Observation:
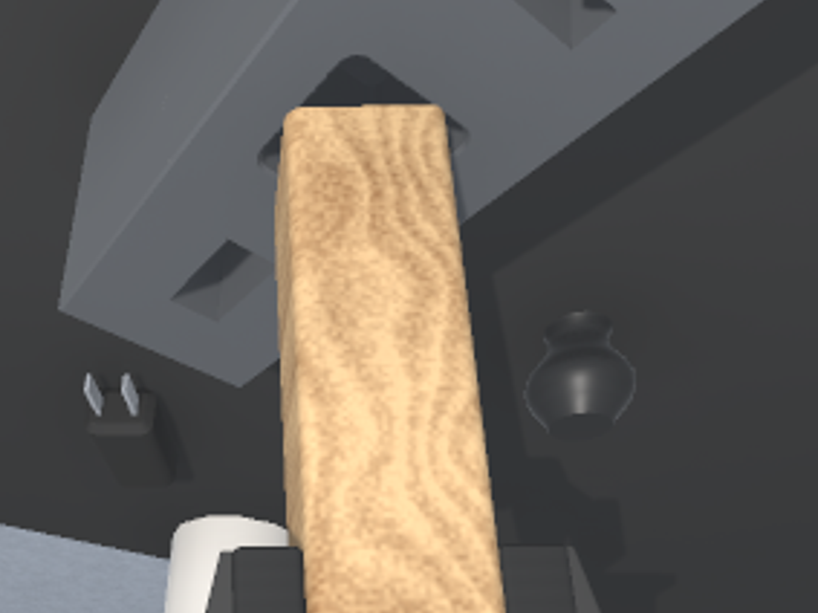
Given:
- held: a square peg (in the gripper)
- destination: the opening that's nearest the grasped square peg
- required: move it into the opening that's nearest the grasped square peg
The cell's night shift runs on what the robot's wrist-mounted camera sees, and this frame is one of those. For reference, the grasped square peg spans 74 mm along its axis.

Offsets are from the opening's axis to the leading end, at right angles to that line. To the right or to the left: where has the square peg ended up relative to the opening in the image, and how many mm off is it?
To the left, 0.9 mm
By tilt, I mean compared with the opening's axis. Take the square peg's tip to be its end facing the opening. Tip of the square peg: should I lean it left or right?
Right.
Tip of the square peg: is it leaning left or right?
Left.
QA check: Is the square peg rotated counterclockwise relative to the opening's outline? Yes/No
Yes
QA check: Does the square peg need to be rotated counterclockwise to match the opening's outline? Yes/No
No
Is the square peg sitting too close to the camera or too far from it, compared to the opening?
Too far
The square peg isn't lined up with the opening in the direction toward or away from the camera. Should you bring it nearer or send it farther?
Nearer
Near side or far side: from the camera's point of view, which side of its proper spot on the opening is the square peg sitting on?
Far side
